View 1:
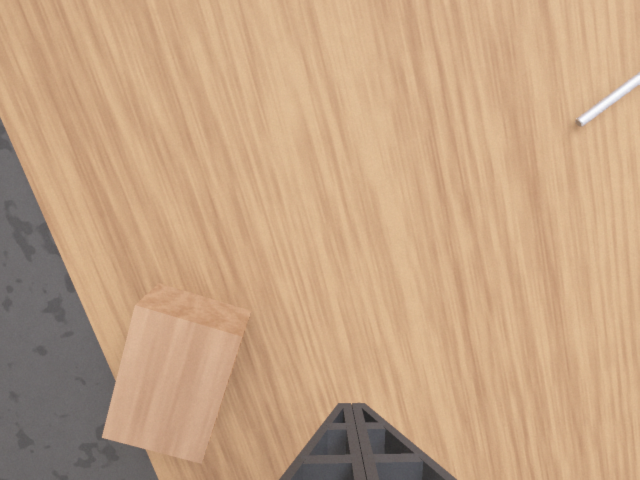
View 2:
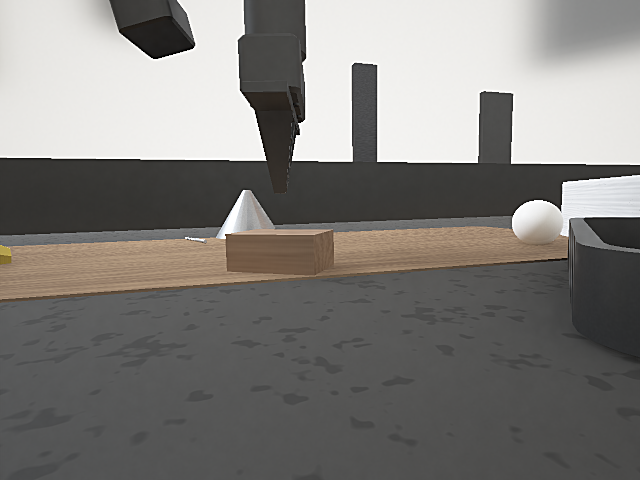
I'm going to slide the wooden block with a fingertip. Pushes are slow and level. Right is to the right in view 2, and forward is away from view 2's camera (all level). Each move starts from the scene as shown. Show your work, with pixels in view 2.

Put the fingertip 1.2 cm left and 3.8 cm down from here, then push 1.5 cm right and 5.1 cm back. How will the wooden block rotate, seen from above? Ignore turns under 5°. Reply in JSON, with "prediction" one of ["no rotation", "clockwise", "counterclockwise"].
Center of mass: (282, 249)
Path: (265, 248) to (278, 259)
Looking along the push, its line passes 0.1 cm right of the center of mass.
The fingertip meets that side 35° from head-on, so it slides along it, and the force ends up right of the center of mass.
That turns it counterclockwise.
Answer: {"prediction": "counterclockwise"}

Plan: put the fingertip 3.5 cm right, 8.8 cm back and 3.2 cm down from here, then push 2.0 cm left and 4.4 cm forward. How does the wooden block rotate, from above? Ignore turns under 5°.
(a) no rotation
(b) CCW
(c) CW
Center of mass: (282, 249)
Path: (337, 257) to (300, 246)
Looking along the push, its line passes 1.3 cm right of the center of mass.
Pushing on the right turns it counterclockwise.
Answer: b

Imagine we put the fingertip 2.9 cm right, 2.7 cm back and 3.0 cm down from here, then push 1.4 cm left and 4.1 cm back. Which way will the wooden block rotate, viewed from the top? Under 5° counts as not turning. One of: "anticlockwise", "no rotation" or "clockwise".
Center of mass: (282, 249)
Path: (323, 240) to (296, 249)
Looking along the push, its line passes 1.2 cm left of the center of mass.
Pushing on the left turns it clockwise.
Answer: clockwise

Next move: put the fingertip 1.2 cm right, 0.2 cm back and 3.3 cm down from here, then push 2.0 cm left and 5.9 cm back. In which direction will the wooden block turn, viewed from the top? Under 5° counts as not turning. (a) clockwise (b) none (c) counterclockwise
Center of mass: (282, 249)
Path: (298, 240) to (254, 253)
Looking along the push, its line passes 1.2 cm right of the center of mass.
Pushing on the right turns it counterclockwise.
Answer: c

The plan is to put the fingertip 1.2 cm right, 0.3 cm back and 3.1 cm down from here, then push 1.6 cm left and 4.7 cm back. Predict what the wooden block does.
Center of mass: (282, 249)
Path: (298, 238) to (265, 247)
Looking along the push, its line passes 1.1 cm right of the center of mass.
Pushing on the right turns it counterclockwise.
Answer: It slides, and turns counterclockwise by about 35° (seen from above).
